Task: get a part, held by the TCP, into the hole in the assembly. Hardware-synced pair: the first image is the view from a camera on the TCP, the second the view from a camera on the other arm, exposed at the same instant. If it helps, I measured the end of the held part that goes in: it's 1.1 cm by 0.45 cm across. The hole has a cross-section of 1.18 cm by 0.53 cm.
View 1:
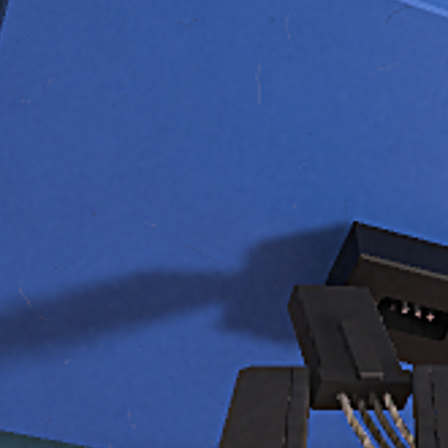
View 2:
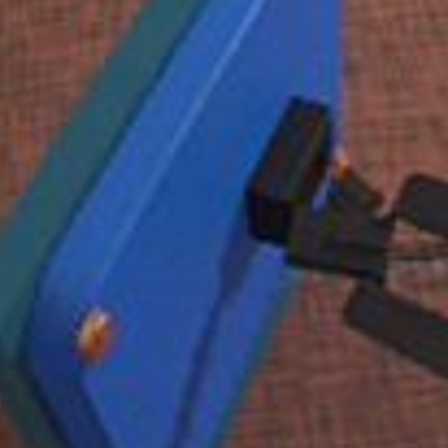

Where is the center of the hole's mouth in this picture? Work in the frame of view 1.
x=413, y=319
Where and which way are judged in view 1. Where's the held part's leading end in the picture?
x=327, y=296
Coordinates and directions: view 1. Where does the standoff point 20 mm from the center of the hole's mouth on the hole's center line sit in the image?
x=438, y=422
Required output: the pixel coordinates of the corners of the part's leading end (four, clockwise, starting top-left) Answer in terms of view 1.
x=294, y=282, x=369, y=285, x=359, y=310, x=285, y=307
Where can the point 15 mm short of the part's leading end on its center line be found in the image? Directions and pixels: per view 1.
x=356, y=376
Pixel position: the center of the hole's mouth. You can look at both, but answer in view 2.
x=311, y=179
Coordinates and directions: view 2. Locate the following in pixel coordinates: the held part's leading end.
x=289, y=234
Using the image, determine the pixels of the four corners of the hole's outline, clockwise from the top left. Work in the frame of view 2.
x=323, y=147, x=323, y=164, x=300, y=211, x=299, y=195
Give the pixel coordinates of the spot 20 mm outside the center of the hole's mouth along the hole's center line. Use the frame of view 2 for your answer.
x=413, y=210
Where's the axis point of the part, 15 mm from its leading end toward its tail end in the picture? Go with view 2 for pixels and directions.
x=372, y=248
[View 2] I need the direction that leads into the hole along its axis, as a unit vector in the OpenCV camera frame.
[-0.94, -0.31, 0.16]
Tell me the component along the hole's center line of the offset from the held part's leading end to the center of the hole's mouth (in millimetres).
1.1 mm
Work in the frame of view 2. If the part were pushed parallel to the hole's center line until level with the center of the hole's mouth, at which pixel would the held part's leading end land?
x=283, y=233
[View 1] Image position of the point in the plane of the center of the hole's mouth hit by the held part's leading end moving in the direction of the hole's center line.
x=327, y=291
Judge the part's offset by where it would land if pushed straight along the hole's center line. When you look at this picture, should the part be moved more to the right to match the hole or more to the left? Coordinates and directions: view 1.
right
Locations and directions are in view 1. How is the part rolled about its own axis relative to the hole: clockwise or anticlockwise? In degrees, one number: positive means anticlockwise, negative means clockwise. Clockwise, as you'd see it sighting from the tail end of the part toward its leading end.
6
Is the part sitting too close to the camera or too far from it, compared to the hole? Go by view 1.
Too close
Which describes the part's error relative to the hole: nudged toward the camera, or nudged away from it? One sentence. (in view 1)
It's nudged toward the camera.
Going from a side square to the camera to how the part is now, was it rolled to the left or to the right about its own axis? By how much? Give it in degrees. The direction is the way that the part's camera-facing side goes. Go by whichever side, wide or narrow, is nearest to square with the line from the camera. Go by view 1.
Right, 31°
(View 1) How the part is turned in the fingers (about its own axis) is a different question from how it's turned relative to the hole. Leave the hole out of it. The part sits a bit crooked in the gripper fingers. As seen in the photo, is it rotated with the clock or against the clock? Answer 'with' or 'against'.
with
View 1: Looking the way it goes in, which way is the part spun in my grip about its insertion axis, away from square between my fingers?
Clockwise
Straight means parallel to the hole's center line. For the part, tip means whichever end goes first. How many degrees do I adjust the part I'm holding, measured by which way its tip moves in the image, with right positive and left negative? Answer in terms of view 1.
8°
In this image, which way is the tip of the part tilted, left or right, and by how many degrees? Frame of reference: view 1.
Left, 8 degrees
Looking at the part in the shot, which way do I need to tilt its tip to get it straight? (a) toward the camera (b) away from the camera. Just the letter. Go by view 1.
b
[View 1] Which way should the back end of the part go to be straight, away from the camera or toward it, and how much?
Toward the camera, 6 degrees.
